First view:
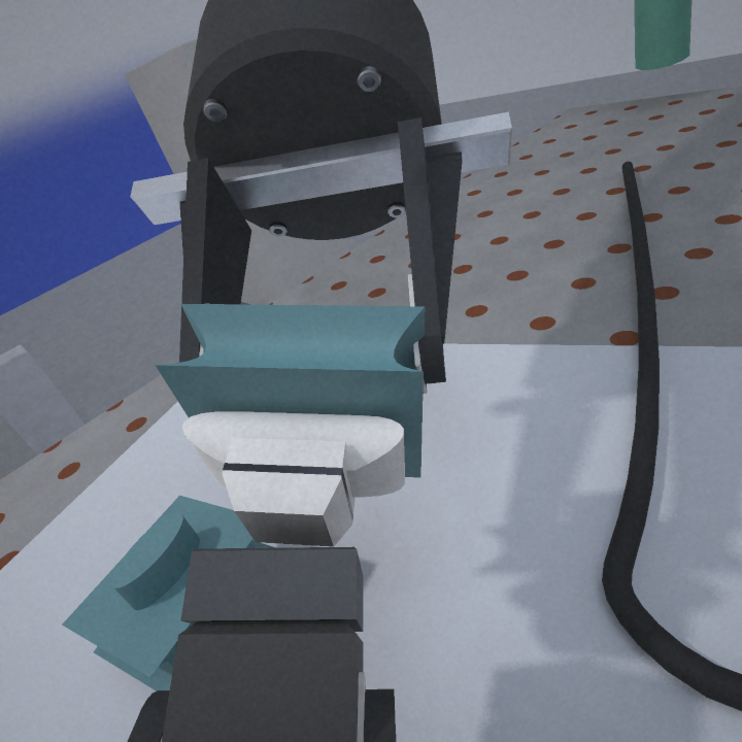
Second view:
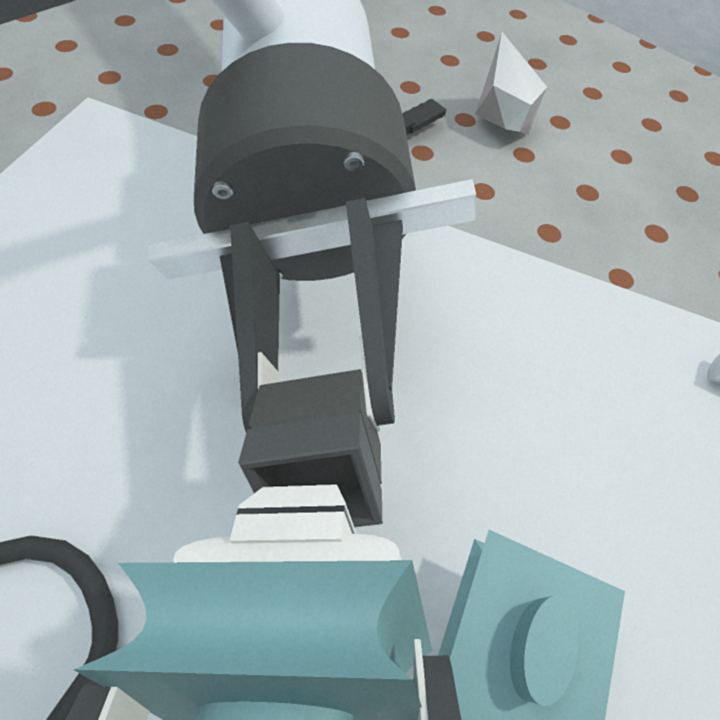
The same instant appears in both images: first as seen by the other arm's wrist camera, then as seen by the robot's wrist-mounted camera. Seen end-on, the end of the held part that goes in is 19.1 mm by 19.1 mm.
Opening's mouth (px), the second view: [313, 496]
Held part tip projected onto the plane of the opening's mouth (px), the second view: [310, 487]
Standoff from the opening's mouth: 5 mm
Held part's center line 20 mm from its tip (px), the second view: [291, 615]
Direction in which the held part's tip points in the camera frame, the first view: [-0.08, 0.79, -0.60]

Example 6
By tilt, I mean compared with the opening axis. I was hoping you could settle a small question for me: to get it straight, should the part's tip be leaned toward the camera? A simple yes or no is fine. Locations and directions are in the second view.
No
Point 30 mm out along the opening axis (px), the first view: [298, 400]
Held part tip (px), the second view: [308, 506]

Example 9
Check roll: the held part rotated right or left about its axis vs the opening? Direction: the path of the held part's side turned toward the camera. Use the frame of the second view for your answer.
Right

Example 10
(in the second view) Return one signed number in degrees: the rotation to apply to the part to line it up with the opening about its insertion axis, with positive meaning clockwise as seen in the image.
-3
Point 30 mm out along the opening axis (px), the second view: [296, 650]

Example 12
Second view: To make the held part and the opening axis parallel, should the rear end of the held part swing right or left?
Right

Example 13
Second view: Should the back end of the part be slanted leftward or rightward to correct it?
It should be slanted rightward.

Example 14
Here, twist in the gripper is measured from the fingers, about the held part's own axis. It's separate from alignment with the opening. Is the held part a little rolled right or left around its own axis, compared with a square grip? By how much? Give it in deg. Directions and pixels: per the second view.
7° left

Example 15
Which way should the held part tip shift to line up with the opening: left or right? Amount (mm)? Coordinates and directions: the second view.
1 mm right
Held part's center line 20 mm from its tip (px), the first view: [305, 426]
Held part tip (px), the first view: [286, 529]
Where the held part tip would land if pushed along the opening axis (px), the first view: [284, 559]
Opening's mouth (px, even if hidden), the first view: [287, 562]

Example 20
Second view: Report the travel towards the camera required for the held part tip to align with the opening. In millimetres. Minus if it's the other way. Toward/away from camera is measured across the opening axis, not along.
-3

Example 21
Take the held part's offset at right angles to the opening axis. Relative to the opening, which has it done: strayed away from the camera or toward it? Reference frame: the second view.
toward

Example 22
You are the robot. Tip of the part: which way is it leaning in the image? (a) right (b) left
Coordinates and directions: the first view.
b

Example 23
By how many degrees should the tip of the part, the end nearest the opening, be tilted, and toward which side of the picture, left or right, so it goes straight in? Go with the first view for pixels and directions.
6° to the right
